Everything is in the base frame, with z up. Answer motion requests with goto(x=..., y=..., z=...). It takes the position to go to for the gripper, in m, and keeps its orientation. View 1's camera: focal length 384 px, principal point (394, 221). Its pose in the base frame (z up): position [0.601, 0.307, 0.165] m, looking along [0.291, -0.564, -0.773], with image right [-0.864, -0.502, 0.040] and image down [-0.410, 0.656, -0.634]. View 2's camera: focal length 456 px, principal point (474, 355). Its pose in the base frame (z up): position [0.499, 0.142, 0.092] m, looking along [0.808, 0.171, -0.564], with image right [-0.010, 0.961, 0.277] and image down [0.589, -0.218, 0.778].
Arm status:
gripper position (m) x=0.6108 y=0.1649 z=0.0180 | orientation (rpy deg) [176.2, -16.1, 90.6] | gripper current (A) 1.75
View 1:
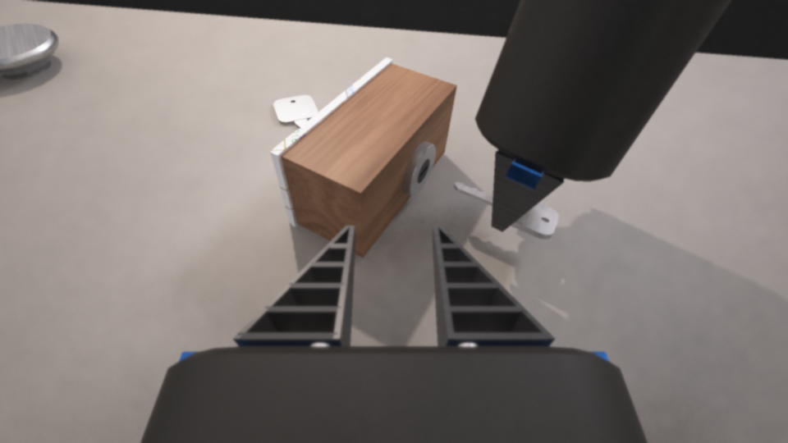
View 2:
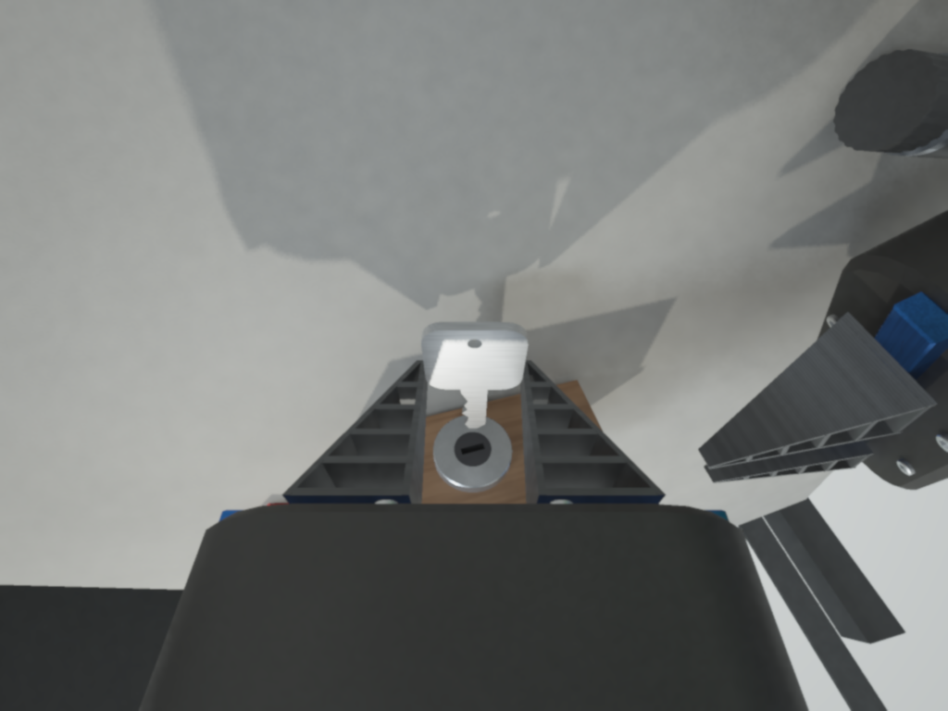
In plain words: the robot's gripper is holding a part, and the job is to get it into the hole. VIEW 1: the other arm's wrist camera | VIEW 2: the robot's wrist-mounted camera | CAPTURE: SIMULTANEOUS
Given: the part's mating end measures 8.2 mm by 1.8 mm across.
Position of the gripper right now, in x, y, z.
x=0.6108 y=0.1649 z=0.0180
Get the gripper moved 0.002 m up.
goto(x=0.6108, y=0.1649, z=0.0200)
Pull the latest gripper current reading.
1.75 A
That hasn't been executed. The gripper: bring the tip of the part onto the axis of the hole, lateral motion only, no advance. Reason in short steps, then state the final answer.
Now at x=0.6108 y=0.1649 z=0.0180
Move by x=0.0000 y=0.0000 z=0.0001
x: 0.6108 + 0.0000 = 0.6108
y: 0.1649 + 0.0000 = 0.1649
z: 0.0180 + 0.0001 = 0.0181
Answer: goto(x=0.6108, y=0.1649, z=0.0181)
